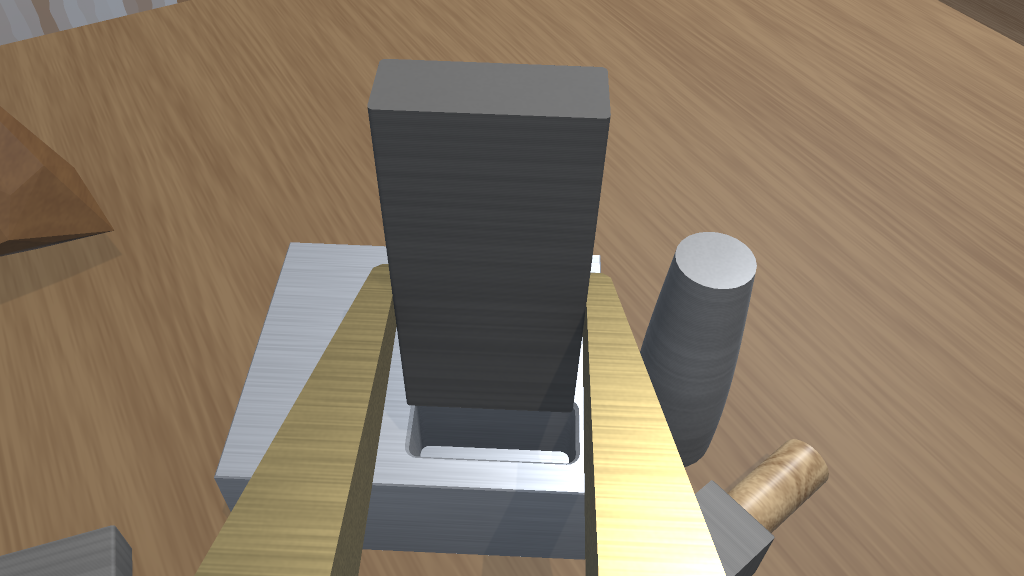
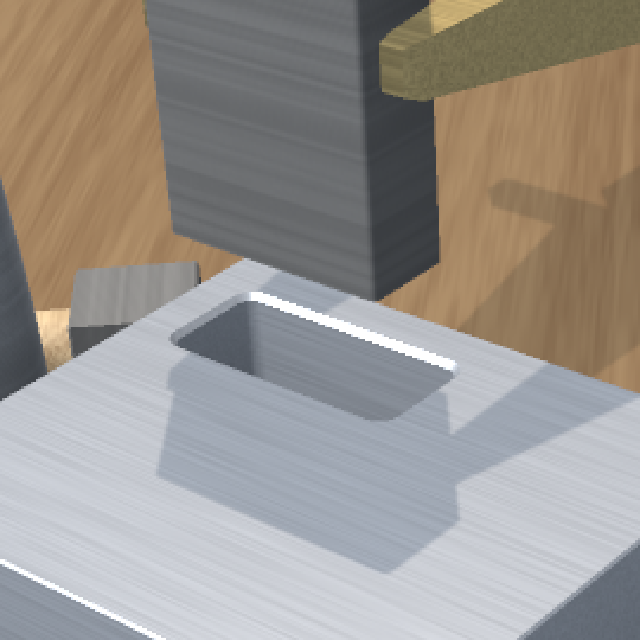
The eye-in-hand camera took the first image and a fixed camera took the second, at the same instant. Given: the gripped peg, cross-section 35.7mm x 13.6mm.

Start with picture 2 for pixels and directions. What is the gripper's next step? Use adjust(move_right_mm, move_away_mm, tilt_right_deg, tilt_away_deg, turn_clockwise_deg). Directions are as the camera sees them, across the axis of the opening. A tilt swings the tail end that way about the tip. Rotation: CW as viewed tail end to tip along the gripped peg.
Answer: adjust(0.0, 0.9, 0, 0, 0)
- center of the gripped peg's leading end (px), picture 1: [491, 383]
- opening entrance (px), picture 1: [493, 427]
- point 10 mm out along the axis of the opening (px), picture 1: [493, 402]
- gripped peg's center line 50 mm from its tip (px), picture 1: [491, 212]
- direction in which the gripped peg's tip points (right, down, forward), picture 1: [-0.02, 0.68, 0.73]
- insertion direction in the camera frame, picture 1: [-0.02, 0.68, 0.73]
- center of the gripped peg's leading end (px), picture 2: [303, 245]
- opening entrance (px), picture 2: [312, 353]
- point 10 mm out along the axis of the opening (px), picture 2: [306, 287]
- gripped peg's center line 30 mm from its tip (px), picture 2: [285, 24]
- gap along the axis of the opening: 16.5 mm
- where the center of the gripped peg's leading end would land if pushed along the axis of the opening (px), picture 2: [312, 356]
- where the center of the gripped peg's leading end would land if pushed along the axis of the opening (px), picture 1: [491, 425]
